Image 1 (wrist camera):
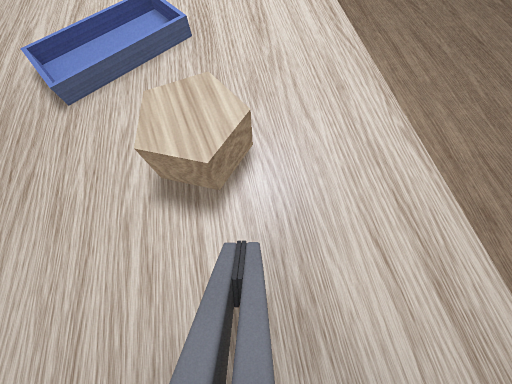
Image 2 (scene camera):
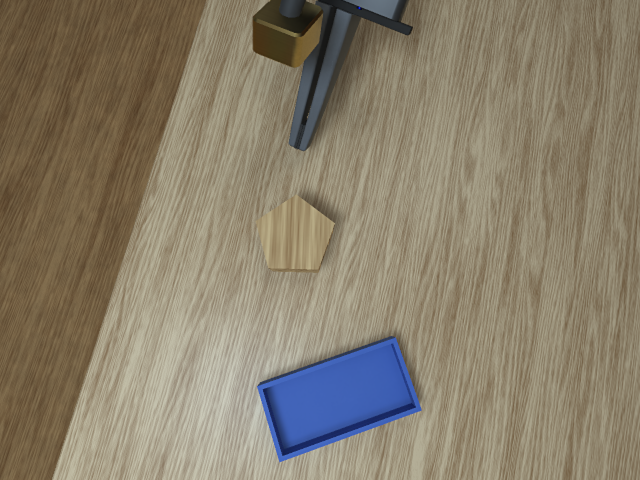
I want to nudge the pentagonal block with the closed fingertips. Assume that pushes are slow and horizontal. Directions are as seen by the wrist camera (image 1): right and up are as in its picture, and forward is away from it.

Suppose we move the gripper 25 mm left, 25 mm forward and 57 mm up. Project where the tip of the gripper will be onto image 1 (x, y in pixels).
[205, 152]

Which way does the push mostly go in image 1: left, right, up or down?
up

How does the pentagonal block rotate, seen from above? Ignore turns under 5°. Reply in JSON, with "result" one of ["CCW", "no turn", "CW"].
{"result": "no turn"}
